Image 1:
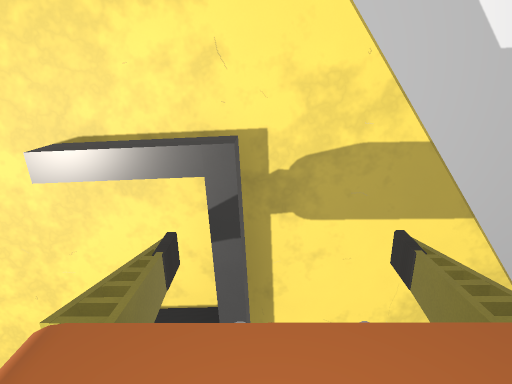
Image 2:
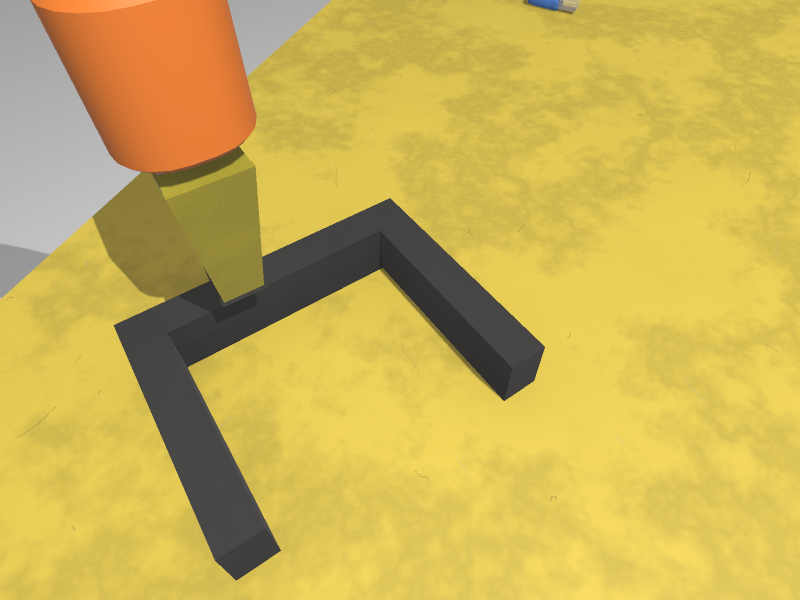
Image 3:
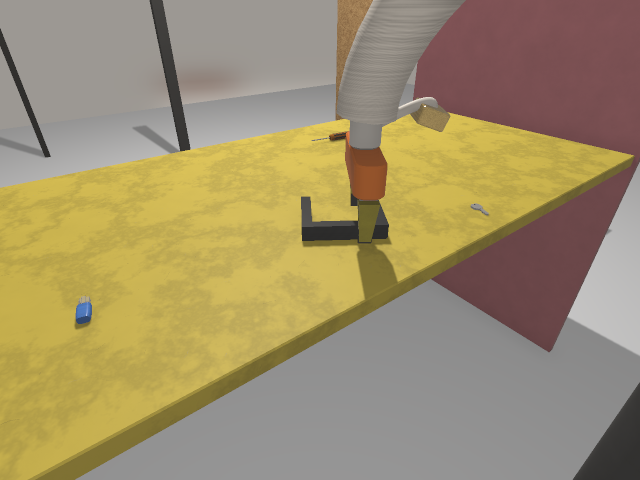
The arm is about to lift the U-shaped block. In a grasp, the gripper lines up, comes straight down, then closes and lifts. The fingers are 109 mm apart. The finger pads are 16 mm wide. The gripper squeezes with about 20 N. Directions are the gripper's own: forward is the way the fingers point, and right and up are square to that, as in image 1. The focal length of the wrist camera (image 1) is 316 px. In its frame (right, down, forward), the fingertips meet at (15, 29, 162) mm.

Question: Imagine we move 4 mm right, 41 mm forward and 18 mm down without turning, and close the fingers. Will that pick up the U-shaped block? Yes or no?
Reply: Yes

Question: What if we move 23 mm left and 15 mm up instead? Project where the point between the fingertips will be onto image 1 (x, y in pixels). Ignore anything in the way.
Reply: (238, 222)

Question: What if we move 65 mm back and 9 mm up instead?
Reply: (298, 326)

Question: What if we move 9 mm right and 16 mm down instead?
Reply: (301, 275)

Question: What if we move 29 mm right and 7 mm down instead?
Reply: (339, 258)

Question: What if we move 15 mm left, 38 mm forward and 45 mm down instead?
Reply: (258, 279)

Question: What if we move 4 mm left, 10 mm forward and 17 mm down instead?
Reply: (275, 265)

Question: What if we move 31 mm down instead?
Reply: (283, 297)
